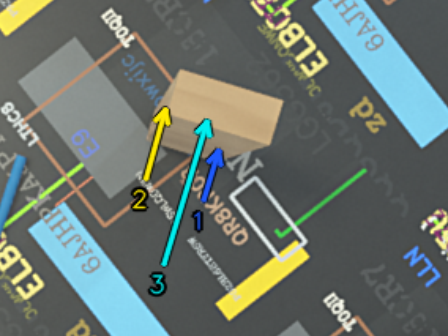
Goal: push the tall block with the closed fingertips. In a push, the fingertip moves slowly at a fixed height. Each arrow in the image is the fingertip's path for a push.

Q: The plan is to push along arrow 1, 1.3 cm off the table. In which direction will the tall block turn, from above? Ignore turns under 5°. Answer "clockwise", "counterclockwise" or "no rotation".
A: counterclockwise
